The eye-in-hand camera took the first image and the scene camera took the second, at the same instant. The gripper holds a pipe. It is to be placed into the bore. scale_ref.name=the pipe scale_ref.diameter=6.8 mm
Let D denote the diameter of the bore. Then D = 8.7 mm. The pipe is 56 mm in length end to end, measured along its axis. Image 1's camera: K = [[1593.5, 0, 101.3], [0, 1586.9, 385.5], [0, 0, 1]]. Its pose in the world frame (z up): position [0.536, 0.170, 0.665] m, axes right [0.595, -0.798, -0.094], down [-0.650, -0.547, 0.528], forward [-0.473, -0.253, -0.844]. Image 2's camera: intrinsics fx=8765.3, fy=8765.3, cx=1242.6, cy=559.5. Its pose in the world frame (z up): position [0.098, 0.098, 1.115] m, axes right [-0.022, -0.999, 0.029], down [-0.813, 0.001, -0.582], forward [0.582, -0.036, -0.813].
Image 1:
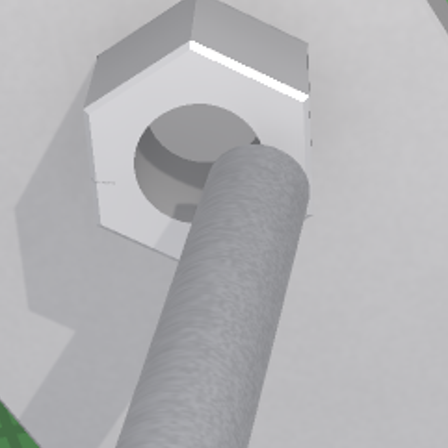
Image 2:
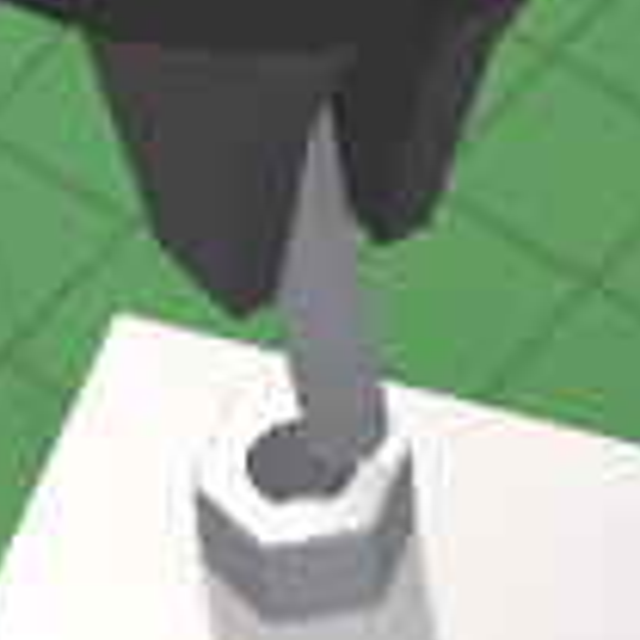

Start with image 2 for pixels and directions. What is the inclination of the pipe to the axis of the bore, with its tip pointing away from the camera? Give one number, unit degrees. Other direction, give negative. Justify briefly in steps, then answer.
If it were straight, the pipe would be seen about 37° from end-on
It's seen about 26° from end-on
Its back end leans 37 - 26 = 11° toward the camera, so its tip points away from the camera
So: 11

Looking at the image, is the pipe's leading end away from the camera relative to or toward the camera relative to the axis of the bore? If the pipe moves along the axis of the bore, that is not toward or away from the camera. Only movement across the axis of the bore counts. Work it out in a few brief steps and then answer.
Image 2: tip at (345, 425), bore at (301, 463)
Image 1: tip at (258, 188), bore at (199, 165)
Let g be the gap along the axis, d the offset away from image 2's camera, and s the offset to the right in image 2
s ≈ 3.7 mm
In image 2 it looks 2.5 mm out along the axis: 0.59 g + 0.8 d = 2.5
In image 1 it looks 1.2 mm out along the axis: 0.41 g - 0.82 d + 0.41 s = 1.2
Solving: g = 2.2 mm, d = 1.5 mm
So: Away

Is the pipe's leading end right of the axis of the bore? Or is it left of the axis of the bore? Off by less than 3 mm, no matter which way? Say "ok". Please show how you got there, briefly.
Tip at (345, 425), bore at (301, 463)
Gap along the axis ≈ 2.2 mm
Pushed straight in, it lands at (347, 442)
Its miss has a component of 48.0 px right
Scale that way ≈ 13.02 px/mm
Offset = 48.0 / 13.02 = 3.7 mm
So: Right

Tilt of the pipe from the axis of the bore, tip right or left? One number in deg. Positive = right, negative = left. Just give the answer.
3

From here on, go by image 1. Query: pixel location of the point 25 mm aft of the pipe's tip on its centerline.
(184, 438)

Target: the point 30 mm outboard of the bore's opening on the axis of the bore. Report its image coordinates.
(173, 408)

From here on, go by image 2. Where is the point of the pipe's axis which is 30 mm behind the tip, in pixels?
(310, 253)

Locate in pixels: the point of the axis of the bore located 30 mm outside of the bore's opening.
(277, 224)

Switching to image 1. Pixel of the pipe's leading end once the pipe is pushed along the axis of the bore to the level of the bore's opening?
(258, 174)
